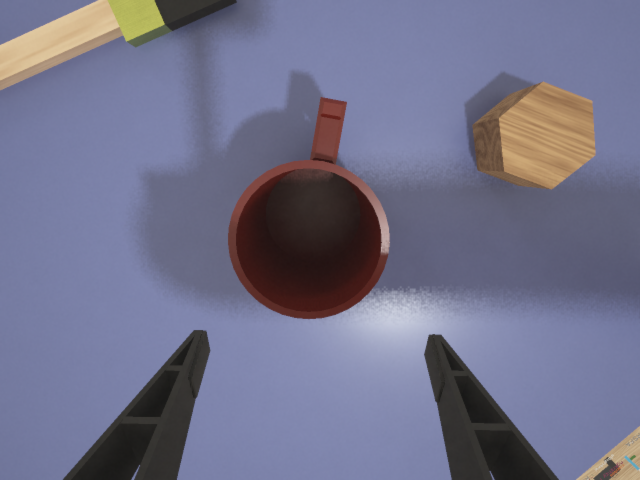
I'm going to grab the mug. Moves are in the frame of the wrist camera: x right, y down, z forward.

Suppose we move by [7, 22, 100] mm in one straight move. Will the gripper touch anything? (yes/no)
no
